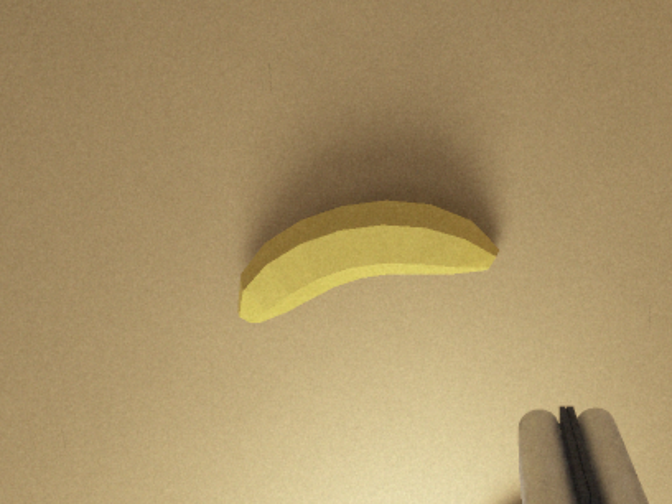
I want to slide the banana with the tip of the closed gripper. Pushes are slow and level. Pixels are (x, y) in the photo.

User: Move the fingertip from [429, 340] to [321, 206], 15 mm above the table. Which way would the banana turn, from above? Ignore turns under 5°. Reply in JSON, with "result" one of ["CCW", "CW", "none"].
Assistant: {"result": "CCW"}
